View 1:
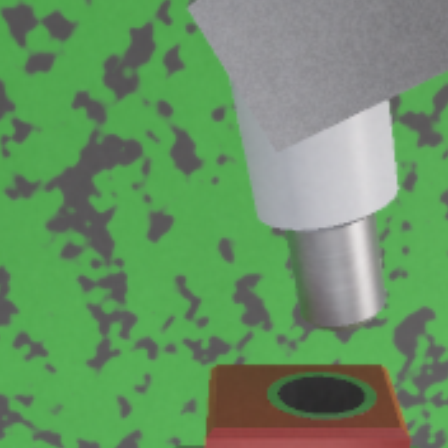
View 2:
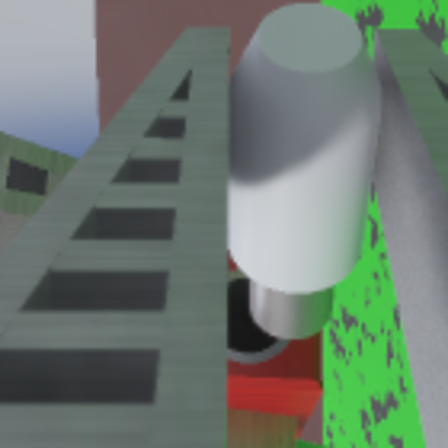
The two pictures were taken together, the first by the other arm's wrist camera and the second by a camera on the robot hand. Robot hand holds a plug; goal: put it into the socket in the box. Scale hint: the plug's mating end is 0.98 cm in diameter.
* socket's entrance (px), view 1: (321, 394)
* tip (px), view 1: (344, 316)
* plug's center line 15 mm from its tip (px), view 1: (325, 190)
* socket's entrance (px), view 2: (246, 315)
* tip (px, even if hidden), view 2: (290, 311)
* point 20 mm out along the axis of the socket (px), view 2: (268, 244)
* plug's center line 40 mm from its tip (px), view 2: (307, 65)
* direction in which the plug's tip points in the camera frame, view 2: [-0.01, 0.71, 0.70]
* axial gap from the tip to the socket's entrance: 8 mm
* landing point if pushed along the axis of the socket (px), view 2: (280, 336)
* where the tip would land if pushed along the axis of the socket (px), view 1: (340, 379)

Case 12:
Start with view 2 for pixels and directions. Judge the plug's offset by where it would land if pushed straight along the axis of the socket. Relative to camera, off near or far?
Near

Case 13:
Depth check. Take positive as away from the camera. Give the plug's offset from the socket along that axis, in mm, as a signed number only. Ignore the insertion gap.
-1

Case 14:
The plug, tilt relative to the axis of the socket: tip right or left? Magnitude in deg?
right, 9°

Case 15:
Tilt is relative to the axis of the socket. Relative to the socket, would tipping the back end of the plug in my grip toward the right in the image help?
Yes

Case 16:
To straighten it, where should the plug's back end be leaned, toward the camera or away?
It should be leaned toward the camera.

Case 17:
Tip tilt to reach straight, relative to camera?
10° away from the camera.

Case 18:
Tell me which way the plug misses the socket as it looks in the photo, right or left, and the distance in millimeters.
Right, 5 millimeters

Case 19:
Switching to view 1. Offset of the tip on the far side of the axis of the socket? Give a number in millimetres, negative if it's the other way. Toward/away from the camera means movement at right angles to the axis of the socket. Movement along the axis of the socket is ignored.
5

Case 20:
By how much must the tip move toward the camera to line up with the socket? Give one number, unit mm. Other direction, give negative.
5
